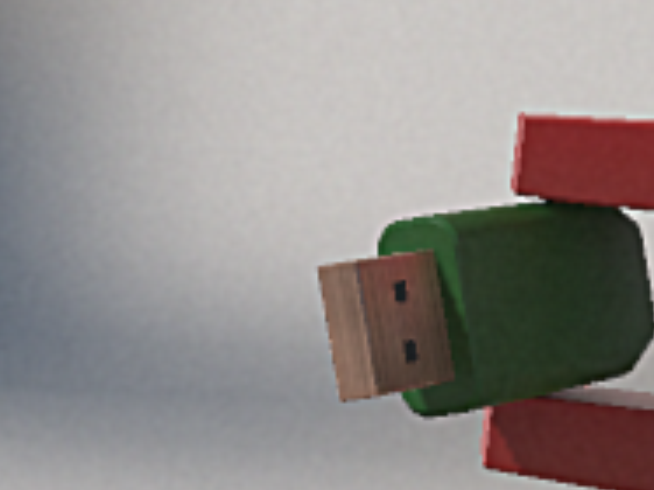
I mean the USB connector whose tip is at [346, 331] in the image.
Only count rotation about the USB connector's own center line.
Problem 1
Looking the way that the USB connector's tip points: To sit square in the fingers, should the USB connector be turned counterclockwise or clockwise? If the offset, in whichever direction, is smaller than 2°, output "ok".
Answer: counterclockwise
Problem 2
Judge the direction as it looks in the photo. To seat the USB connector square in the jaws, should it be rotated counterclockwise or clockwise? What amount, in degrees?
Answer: clockwise, 16°
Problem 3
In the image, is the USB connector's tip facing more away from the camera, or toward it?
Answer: toward
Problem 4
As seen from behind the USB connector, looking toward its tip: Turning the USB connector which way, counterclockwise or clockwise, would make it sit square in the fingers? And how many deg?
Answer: counterclockwise, 16°
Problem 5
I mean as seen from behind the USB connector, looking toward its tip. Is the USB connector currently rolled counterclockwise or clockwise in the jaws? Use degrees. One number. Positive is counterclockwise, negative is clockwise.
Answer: -16
